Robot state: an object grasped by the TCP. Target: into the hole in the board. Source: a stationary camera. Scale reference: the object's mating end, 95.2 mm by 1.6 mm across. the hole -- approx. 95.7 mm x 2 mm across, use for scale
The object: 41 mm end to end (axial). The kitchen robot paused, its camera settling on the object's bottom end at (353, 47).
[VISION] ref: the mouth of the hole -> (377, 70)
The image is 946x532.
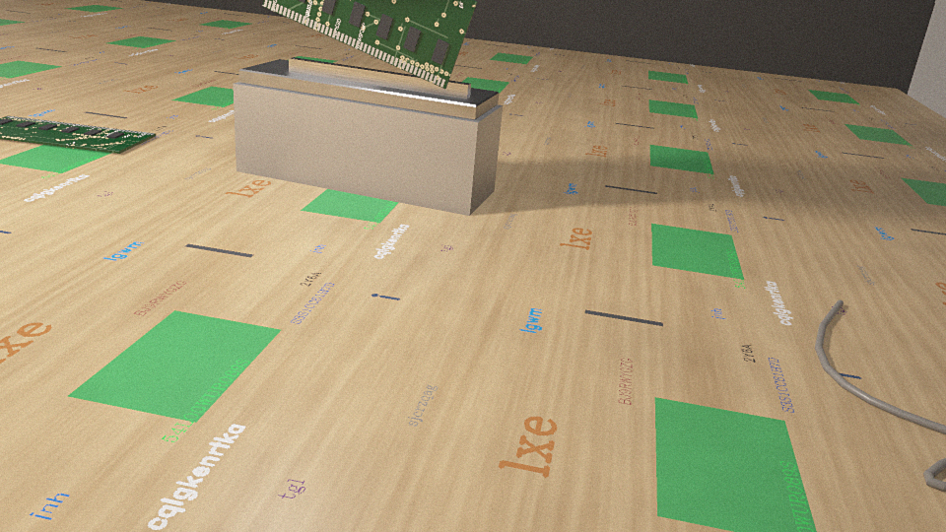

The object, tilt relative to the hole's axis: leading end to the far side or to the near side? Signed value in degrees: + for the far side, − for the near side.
7
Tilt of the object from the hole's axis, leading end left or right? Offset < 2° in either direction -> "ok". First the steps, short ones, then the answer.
Leading end at (353, 47)
20 mm back along its center line: (366, 5)
If it were straight, that would be at (354, 2)
The difference has a component of 11.5 px right
At about 2.23 px/mm, that's 11.5 / 2.23 = 5.2 mm
Its tail end leans asin(5.2 / 20) = 15° that way, so its leading end points left
Answer: left
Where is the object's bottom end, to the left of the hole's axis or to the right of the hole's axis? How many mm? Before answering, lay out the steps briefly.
Leading end at (353, 47), hole at (377, 70)
Gap along the axis ≈ 15.5 mm
Pushed straight in, it lands at (352, 80)
Its miss has a component of 24.5 px left
Scale that way ≈ 2.06 px/mm
Offset = 24.5 / 2.06 = 11.9 mm
Answer: left, 11.9 mm
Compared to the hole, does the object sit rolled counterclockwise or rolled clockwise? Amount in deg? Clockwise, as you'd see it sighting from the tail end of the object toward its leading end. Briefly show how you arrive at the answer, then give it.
Across its leading end, its midline runs from (267, 8) to (440, 86)
Matched to the hole, that would run from (270, 7) to (439, 87)
So it's rolled about 3° counterclockwise
Answer: counterclockwise, 3°
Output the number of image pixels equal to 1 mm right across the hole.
2.0
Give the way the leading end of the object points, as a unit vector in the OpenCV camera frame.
[-0.35, 0.82, 0.45]
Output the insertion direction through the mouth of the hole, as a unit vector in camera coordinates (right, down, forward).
[-0.09, 0.91, 0.40]
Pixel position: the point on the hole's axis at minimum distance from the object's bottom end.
(378, 39)
